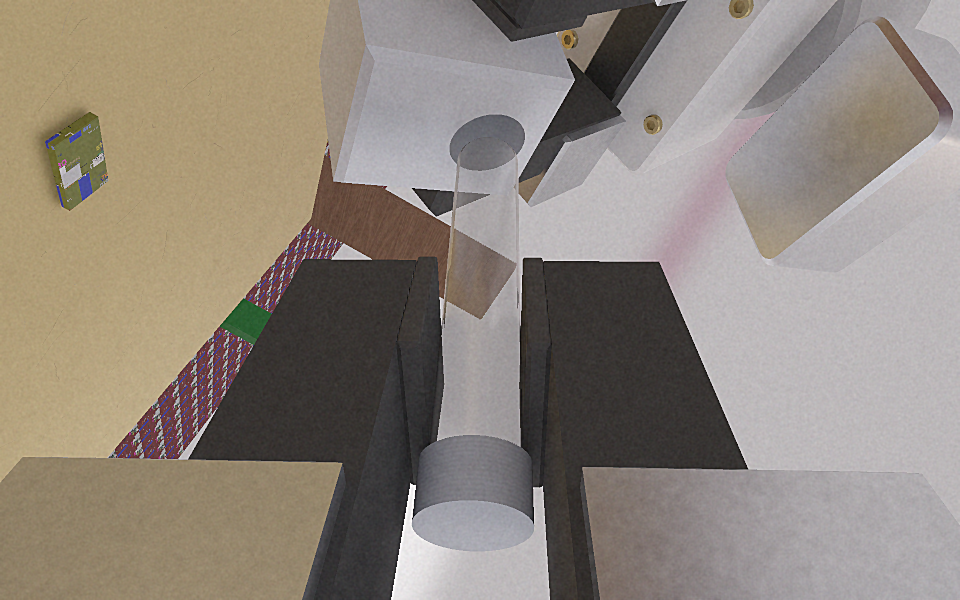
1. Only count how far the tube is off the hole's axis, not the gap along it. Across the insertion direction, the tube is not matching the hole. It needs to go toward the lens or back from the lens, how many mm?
Toward the lens, 2 mm.
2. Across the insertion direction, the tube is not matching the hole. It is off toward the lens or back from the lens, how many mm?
Back from the lens, 2 mm.
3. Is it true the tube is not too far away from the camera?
No
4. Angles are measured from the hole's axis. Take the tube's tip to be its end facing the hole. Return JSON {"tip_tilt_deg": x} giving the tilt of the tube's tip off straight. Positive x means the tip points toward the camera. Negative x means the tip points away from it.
{"tip_tilt_deg": -15.9}
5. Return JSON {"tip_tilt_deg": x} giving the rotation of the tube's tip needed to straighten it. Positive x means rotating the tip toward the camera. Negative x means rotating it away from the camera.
{"tip_tilt_deg": 15.9}
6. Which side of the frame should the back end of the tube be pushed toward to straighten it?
Right
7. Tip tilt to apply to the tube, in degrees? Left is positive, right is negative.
+10.5°
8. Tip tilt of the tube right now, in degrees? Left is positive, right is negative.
-10.5°
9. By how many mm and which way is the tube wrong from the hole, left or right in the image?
1 mm left
